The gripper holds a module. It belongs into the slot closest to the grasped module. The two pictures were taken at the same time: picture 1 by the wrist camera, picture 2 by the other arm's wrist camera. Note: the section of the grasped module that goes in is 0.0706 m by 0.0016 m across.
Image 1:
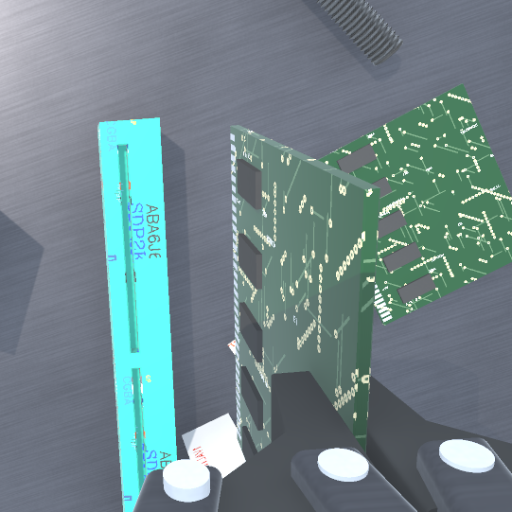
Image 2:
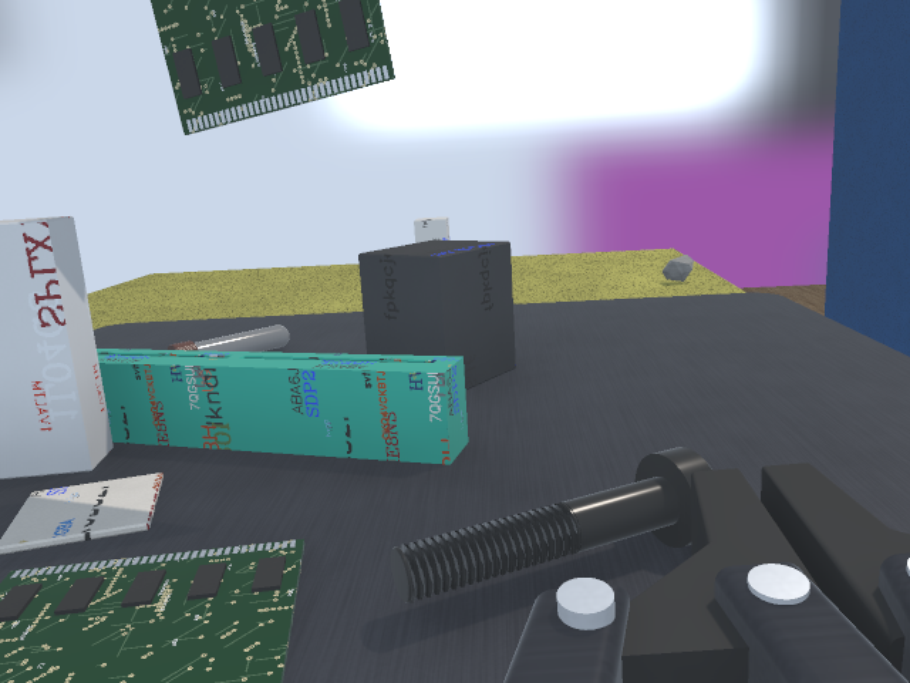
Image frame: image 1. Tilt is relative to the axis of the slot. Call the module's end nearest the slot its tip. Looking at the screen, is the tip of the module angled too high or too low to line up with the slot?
Too high
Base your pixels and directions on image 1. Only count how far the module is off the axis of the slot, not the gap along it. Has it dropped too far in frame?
No
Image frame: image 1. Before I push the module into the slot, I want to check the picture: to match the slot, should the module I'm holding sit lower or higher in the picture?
lower
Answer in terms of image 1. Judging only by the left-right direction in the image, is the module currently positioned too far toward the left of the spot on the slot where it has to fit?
No
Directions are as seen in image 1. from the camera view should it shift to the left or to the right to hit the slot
to the left
